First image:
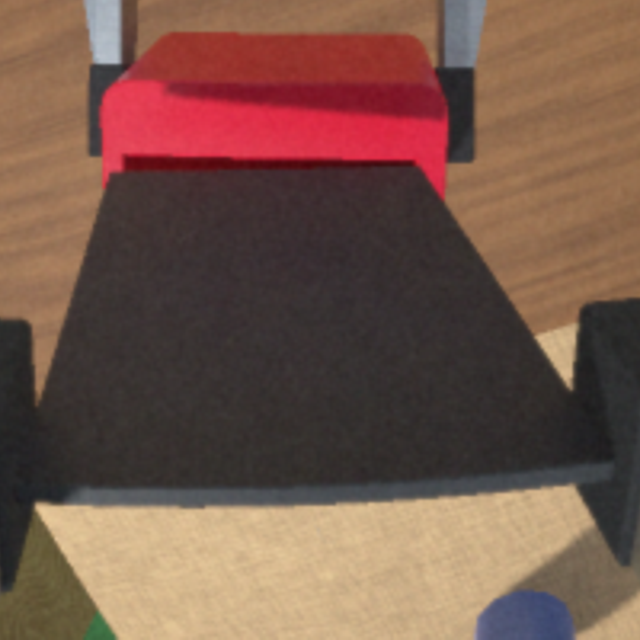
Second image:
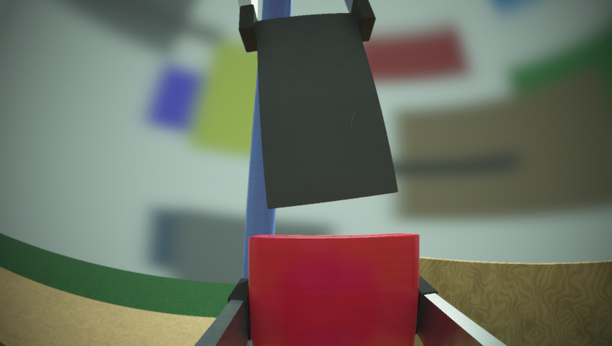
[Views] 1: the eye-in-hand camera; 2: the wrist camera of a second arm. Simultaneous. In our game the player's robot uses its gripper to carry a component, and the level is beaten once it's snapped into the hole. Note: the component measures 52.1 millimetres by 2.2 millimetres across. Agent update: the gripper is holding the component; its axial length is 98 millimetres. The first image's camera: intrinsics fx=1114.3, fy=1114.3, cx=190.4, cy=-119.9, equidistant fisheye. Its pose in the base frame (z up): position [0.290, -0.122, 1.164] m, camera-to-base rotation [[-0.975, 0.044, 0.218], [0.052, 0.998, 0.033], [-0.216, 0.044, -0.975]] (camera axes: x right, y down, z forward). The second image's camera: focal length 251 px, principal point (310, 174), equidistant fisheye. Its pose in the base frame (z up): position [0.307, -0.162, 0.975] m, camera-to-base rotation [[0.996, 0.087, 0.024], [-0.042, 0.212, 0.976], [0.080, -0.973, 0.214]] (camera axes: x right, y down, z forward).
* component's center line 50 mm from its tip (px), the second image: (317, 87)
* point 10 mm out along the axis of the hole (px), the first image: (264, 183)
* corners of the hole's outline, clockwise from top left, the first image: (122, 154), (416, 159), (415, 177), (123, 171)
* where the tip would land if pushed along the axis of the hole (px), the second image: (334, 236)
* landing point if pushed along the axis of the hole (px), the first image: (271, 153)
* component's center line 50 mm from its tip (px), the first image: (286, 289)
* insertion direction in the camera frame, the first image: [0.14, -0.03, 0.99]
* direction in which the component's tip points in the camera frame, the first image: [0.02, -0.03, 1.00]
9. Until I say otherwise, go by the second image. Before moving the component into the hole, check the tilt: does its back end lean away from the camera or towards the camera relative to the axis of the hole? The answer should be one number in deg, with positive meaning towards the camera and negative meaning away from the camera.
1
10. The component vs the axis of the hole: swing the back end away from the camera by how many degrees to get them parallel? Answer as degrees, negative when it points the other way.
1
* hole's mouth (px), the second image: (335, 236)
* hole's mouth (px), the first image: (268, 167)
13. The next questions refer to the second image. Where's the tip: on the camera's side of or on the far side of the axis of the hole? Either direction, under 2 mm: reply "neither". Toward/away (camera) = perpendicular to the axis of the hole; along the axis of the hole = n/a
camera's side
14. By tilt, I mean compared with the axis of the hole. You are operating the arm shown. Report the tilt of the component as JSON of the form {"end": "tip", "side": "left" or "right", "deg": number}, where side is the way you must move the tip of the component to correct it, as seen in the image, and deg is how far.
{"end": "tip", "side": "left", "deg": 7}
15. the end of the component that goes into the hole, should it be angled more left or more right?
left
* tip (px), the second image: (334, 201)
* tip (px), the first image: (266, 175)
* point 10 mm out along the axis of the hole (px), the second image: (335, 211)
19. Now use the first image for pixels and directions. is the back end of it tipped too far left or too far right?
right
